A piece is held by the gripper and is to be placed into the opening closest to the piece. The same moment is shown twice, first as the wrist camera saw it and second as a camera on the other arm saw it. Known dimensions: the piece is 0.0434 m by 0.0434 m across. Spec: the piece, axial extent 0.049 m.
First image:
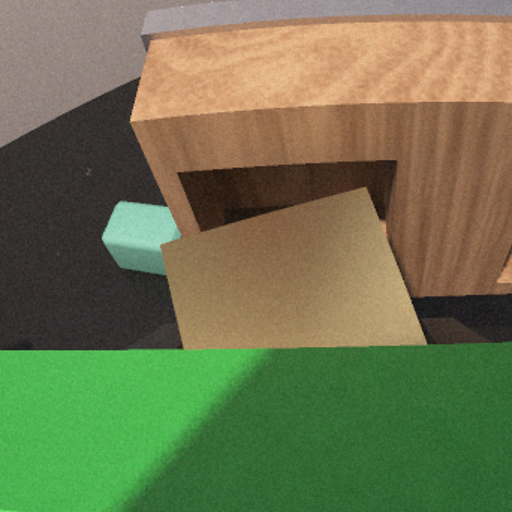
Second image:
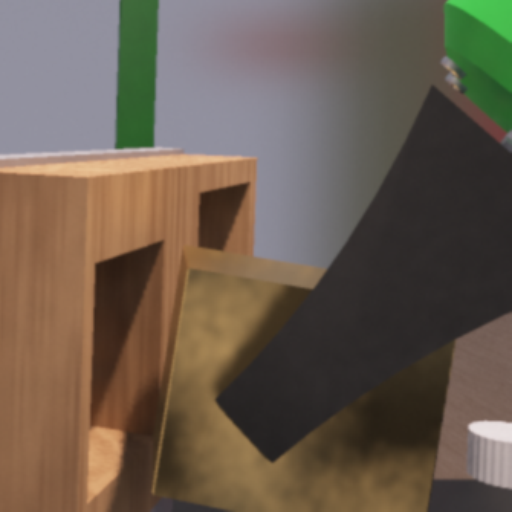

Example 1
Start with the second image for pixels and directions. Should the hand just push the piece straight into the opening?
No. Swing the piece's back end 3.0 degrees toward the top of the picture and 17.4 degrees nearer to the camera, pivoting on its leading end. Turn it 2.2 degrees anticlockwise, as seen from its back end. Move the piece 6 mm further from the camera. Then slide it straight in.
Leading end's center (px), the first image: (271, 258)
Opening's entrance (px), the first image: (295, 226)
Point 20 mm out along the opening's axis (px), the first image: (295, 299)
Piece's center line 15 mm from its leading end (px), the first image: (289, 316)
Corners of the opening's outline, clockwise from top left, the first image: (176, 172), (397, 159), (389, 270), (220, 277)
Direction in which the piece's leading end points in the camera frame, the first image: [-0.30, -0.90, 0.32]
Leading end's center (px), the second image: (168, 357)
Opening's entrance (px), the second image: (129, 358)
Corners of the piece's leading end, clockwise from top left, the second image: (183, 244), (187, 267), (151, 494), (153, 429)
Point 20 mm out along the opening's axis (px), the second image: (220, 370)
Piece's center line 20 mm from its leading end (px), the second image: (265, 374)
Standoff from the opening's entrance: 10 mm
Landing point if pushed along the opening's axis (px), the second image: (121, 351)
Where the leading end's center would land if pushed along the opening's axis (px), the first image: (272, 221)
